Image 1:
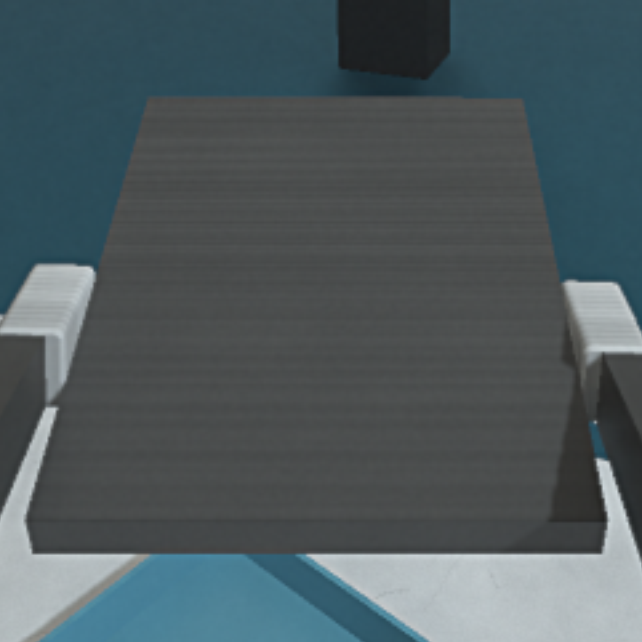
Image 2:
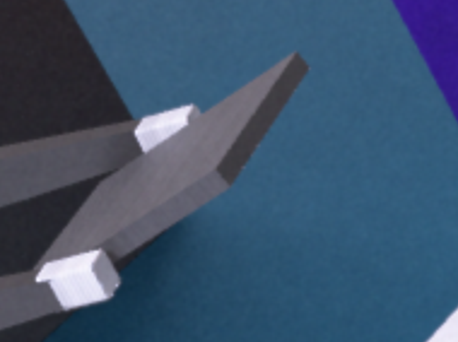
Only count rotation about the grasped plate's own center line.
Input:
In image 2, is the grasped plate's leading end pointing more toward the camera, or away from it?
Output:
toward
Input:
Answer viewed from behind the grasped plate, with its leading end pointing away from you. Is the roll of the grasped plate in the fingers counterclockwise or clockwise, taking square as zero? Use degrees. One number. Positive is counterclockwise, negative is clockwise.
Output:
2.6
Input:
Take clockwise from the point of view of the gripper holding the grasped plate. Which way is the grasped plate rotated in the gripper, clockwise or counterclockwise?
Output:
counterclockwise
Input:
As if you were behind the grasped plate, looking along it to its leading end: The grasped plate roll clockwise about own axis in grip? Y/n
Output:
no
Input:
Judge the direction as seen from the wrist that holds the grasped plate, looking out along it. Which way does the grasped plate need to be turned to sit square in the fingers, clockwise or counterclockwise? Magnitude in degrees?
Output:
2.6° clockwise
